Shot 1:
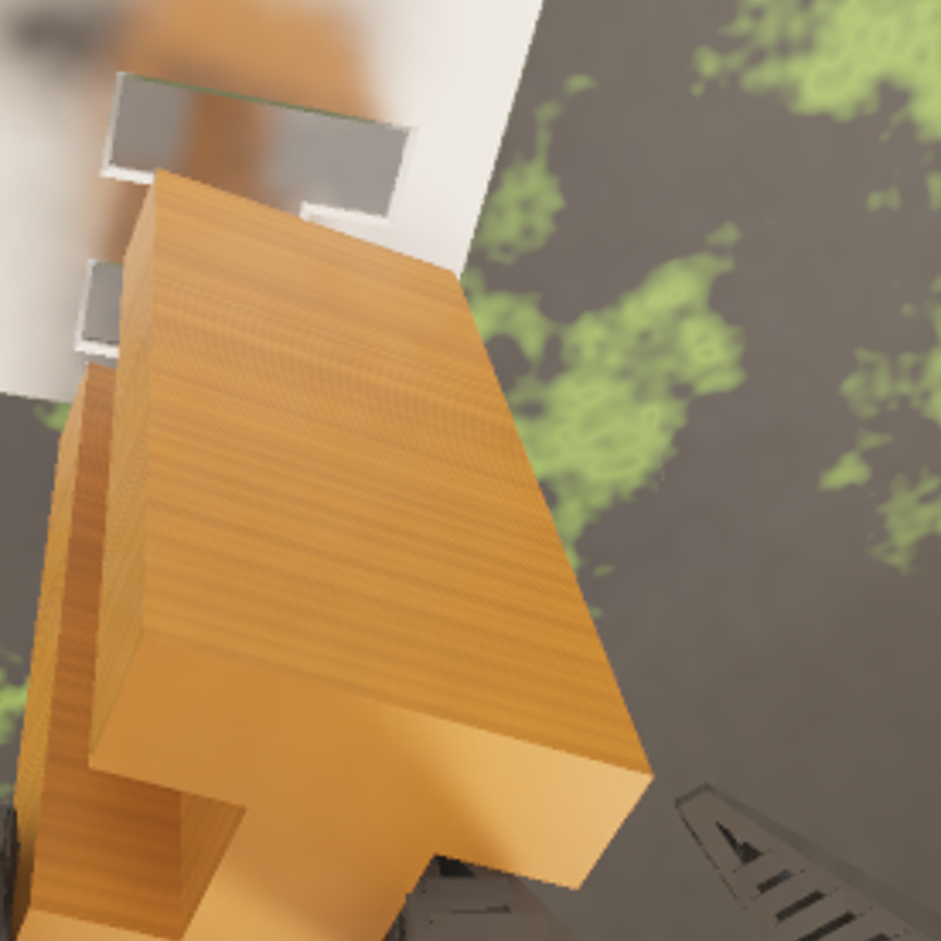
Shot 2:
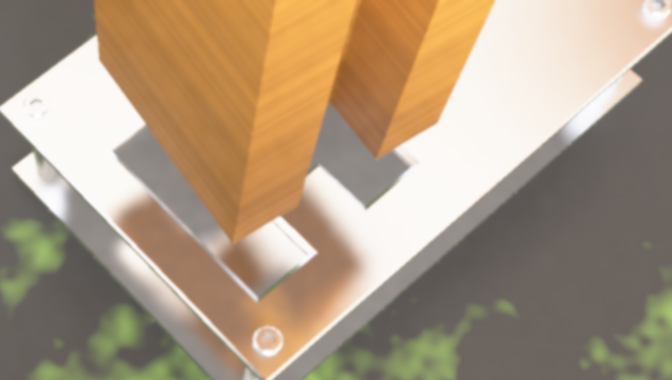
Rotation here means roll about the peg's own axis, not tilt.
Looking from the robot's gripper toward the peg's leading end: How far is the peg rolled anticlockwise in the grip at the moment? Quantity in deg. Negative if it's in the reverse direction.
-20
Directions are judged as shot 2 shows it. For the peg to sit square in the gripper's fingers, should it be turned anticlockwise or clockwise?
anticlockwise
